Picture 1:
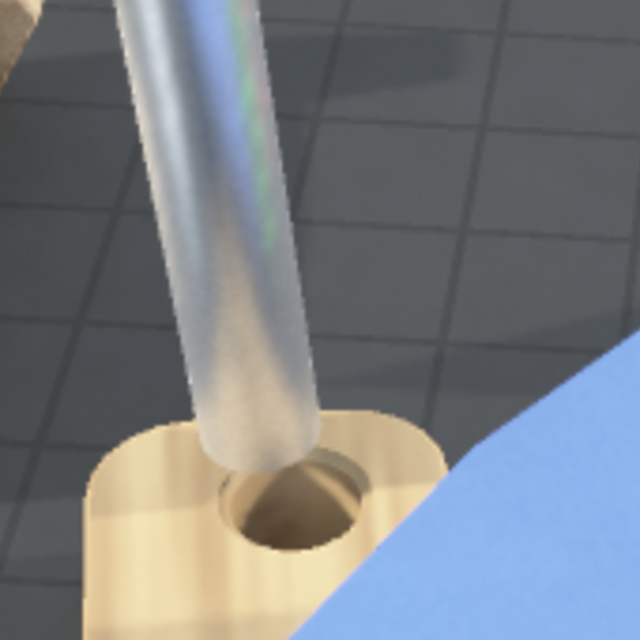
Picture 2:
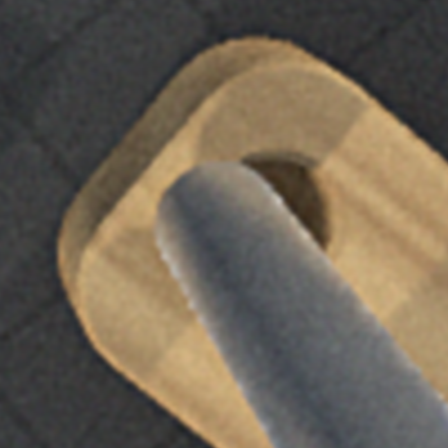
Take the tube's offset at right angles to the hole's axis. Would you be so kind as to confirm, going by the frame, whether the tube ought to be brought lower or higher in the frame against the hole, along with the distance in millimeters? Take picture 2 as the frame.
Lower, 1.3 mm
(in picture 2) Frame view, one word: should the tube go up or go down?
down
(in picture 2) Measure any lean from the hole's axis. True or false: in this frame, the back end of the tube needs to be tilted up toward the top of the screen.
True
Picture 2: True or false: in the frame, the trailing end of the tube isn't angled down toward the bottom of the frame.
False
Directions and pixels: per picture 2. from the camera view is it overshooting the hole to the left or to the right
to the left
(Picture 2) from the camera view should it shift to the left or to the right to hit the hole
to the right
